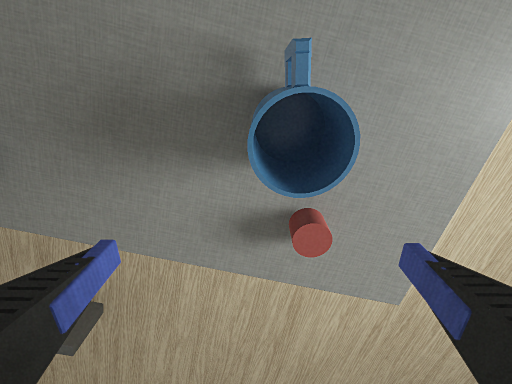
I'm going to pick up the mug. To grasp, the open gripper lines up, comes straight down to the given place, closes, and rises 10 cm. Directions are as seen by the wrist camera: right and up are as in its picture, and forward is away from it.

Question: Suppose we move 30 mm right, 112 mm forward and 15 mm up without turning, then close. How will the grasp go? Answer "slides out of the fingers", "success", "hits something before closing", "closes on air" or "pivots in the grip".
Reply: closes on air
